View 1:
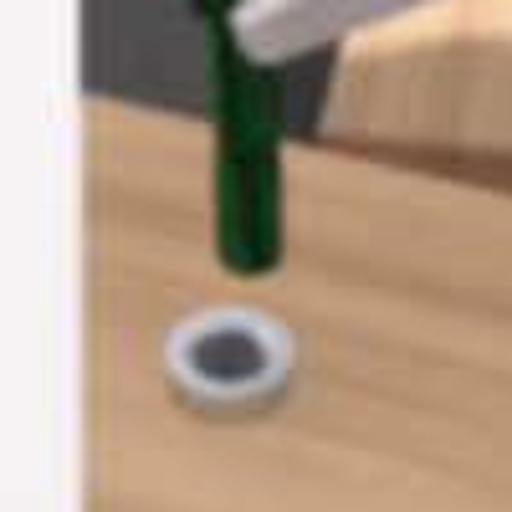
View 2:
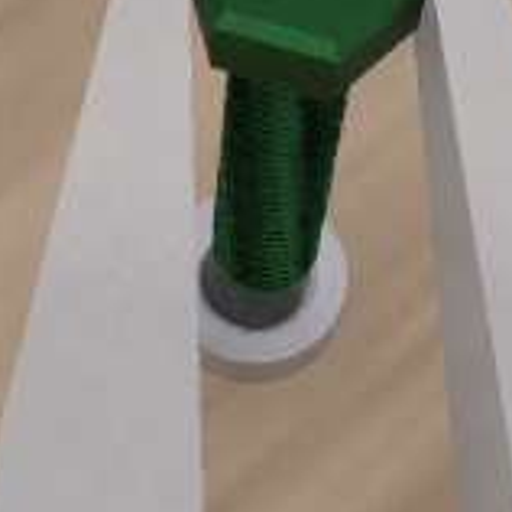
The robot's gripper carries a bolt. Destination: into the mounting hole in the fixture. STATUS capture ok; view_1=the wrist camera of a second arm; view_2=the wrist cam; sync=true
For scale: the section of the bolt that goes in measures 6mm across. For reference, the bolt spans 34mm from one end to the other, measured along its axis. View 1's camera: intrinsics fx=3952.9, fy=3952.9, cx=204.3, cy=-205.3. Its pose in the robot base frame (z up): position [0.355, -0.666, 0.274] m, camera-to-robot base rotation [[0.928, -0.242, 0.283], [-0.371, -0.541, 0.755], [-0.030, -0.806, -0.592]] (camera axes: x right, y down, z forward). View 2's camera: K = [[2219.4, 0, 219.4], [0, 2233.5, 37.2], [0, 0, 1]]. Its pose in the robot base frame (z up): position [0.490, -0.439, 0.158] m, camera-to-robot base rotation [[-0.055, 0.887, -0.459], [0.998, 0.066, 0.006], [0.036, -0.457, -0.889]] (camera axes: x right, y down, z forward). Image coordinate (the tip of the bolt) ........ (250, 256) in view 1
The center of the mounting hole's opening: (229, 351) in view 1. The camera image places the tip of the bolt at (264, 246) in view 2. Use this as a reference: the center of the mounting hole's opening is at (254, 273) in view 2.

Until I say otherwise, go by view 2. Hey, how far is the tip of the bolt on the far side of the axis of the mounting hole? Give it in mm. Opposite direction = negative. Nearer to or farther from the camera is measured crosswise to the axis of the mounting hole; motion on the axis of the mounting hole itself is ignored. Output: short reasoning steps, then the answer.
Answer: View 2: tip at (264, 246), mounting hole at (254, 273)
View 1: tip at (250, 256), mounting hole at (229, 351)
Let g be the gap along the axis, d the offset away from view 2's camera, and s the offset to the right in view 2
s ≈ 0.3 mm
In view 2 it looks 1.6 mm out along the axis: 0.36 g + 0.93 d = 1.6
In view 1 it looks 7.9 mm out along the axis: 0.72 g - 0.19 d + 0.67 s = 7.9
Solving: g = 10.1 mm, d = -2.2 mm
Answer: -2.2

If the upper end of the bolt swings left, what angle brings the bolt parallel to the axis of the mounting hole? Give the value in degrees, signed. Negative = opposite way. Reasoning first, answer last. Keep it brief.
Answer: Tip at (264, 246)
20 mm back along its center line: (287, 86)
If it were straight, that would be at (287, 86)
The difference has a component of 0.0 px left
At about 21.16 px/mm, that's 0.0 / 21.16 = 0.0 mm
Its upper end leans asin(0.0 / 20) = 0° that way
Answer: 0

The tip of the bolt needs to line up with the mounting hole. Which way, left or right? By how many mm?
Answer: Left, 0.3 mm

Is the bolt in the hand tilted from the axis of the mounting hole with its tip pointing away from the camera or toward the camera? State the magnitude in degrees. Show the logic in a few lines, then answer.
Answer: Tip at (264, 246)
20 mm back along its center line: (287, 86)
If it were straight, that would be at (287, 86)
The difference has a component of 0.0 px away from the camera
At about 19.09 px/mm, that's 0.0 / 19.09 = 0.0 mm
Its upper end leans asin(0.0 / 20) = 0° that way
Answer: 0 degrees

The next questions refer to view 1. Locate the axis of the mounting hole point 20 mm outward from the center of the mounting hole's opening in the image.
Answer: (223, 178)

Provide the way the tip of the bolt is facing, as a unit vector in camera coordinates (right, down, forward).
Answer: [0.03, 0.81, 0.59]

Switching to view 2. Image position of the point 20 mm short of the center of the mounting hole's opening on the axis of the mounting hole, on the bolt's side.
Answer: (273, 132)

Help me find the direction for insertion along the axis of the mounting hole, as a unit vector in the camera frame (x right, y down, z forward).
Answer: [-0.04, 0.46, 0.89]

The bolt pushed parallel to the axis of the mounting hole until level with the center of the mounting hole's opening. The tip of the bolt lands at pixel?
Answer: (255, 310)

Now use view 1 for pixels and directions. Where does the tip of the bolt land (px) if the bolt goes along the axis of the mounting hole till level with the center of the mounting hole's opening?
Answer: (253, 342)
